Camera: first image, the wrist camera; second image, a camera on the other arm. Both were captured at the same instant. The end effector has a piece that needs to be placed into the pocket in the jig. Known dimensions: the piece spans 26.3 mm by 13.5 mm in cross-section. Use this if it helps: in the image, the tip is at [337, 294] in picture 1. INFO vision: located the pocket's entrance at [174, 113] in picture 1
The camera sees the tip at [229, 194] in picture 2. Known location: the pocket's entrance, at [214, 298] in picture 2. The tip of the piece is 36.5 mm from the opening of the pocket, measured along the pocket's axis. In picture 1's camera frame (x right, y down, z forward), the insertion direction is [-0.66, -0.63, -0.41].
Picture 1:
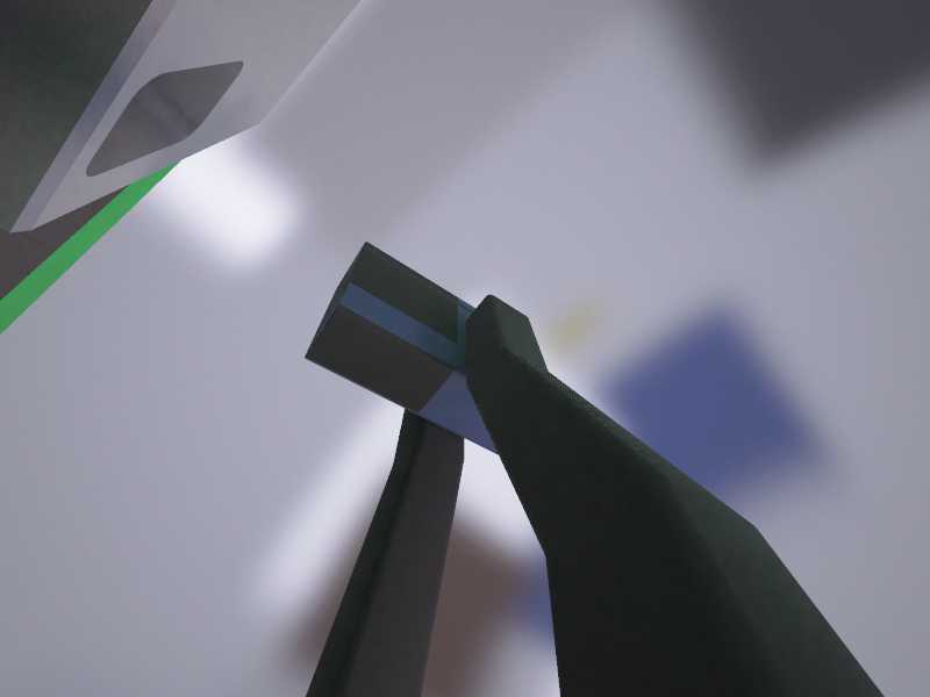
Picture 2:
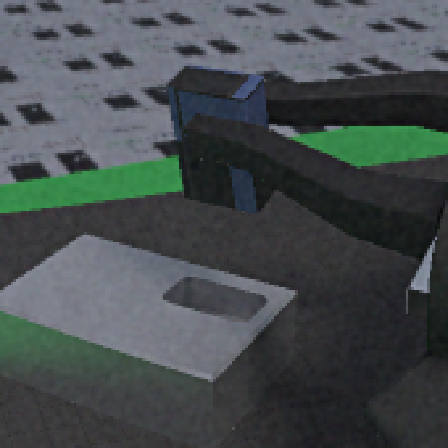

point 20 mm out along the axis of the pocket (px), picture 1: [280, 209]
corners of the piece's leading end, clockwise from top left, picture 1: [367, 238], [338, 304], [302, 361], [336, 287]
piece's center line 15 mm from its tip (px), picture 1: [407, 334]
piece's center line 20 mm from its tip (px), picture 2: [222, 140]
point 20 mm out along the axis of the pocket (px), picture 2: [215, 244]
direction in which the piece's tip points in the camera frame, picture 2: [0.12, 0.85, 0.51]
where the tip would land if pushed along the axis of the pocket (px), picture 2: [227, 295]
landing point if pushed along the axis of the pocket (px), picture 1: [152, 133]
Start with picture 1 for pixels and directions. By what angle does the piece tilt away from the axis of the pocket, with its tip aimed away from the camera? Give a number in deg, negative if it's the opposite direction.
5
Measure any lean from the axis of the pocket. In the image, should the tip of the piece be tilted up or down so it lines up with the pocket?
up
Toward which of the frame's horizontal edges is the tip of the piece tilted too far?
Toward the bottom edge
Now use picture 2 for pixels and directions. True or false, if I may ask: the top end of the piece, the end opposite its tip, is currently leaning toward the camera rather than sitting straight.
True
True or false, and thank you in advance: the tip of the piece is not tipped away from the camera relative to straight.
False
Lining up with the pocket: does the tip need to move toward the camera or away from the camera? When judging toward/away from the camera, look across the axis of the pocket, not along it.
toward
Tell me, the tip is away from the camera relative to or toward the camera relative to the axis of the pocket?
away
